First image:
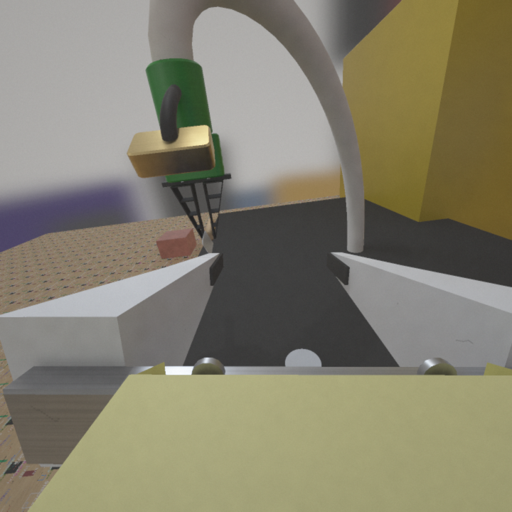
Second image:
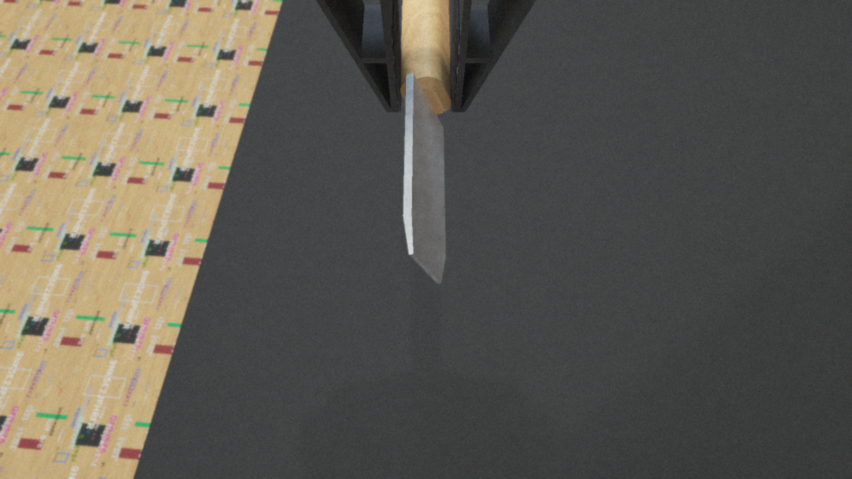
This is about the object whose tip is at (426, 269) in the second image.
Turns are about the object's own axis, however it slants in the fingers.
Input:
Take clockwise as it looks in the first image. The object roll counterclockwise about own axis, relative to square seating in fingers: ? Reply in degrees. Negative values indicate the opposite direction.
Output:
20.3
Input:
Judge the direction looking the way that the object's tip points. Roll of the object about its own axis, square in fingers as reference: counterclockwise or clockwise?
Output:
clockwise
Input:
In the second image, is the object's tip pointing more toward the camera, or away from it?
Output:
toward
